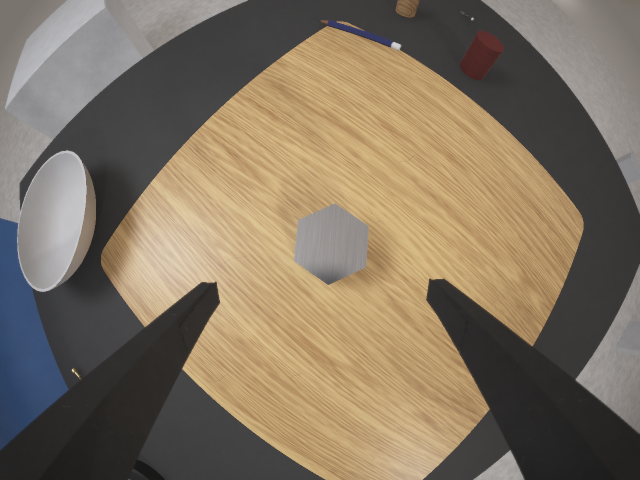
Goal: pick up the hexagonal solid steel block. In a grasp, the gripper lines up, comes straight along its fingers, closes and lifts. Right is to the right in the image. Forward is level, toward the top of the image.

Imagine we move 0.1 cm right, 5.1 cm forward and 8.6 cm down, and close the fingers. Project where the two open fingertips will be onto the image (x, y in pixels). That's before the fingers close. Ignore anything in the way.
[261, 226] and [386, 224]

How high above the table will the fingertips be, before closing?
1.7 cm

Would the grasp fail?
No

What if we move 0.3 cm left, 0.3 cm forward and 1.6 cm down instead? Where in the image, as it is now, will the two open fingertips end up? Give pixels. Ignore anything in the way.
[224, 285] and [411, 283]

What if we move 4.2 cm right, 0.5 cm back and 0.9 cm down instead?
[304, 304] and [486, 293]

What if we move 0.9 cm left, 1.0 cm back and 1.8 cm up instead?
[185, 313] and [423, 313]

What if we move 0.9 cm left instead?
[202, 291] and [410, 290]

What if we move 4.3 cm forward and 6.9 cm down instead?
[254, 231] and [391, 229]

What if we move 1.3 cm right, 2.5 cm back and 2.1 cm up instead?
[230, 354] and [470, 344]

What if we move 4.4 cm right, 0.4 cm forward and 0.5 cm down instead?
[307, 285] and [492, 276]
